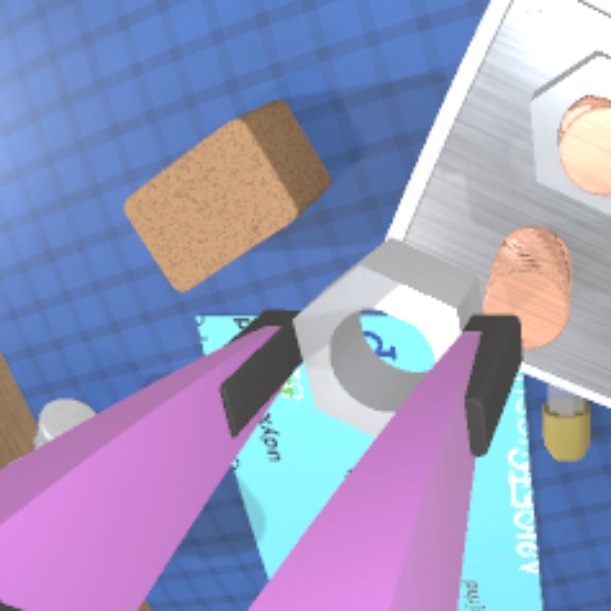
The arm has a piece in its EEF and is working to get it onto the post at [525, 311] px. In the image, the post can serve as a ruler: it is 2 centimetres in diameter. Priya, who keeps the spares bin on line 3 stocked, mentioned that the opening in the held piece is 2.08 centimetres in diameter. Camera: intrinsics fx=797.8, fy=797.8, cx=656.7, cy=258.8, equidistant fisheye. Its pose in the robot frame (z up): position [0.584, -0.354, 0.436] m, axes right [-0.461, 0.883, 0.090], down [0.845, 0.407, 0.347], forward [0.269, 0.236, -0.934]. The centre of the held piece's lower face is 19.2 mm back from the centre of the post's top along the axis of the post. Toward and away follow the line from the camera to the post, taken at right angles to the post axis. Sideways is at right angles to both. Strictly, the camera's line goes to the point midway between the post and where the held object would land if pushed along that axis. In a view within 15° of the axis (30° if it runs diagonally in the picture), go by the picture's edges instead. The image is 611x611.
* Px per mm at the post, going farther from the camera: 4.1
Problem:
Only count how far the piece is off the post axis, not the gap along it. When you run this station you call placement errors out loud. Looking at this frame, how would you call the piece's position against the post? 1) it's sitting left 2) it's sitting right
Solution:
1
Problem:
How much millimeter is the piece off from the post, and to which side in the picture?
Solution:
23 mm to the left
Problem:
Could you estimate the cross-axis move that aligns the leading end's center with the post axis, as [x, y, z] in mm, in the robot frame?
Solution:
[-4.6, 22.3, 0.0]
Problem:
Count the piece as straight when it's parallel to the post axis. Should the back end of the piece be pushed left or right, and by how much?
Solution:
Right, 6°
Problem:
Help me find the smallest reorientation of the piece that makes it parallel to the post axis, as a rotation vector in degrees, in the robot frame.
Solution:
[-6, -1, 0]
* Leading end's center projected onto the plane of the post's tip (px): (425, 288)
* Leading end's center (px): (409, 325)
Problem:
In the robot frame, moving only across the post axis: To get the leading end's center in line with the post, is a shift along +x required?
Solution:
No
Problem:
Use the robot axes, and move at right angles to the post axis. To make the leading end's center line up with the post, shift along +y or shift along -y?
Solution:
+y
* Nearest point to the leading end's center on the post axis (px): (519, 351)
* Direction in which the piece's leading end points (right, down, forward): [0.01, -0.32, 0.95]
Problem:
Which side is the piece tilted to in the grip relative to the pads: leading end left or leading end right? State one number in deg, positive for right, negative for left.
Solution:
0
